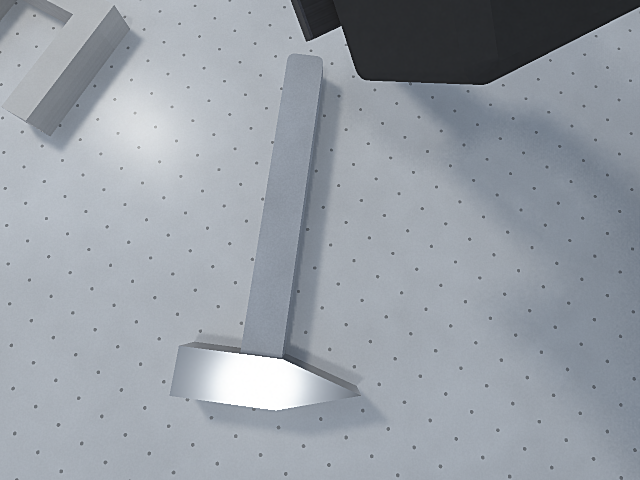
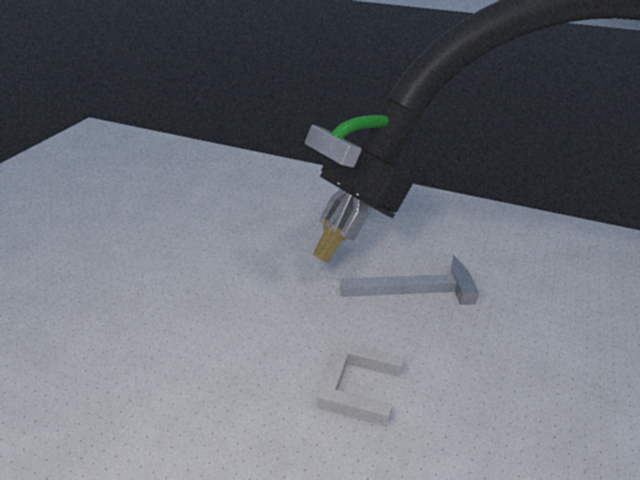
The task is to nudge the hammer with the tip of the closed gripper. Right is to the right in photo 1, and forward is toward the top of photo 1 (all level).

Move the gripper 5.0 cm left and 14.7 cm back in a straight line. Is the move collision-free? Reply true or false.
true
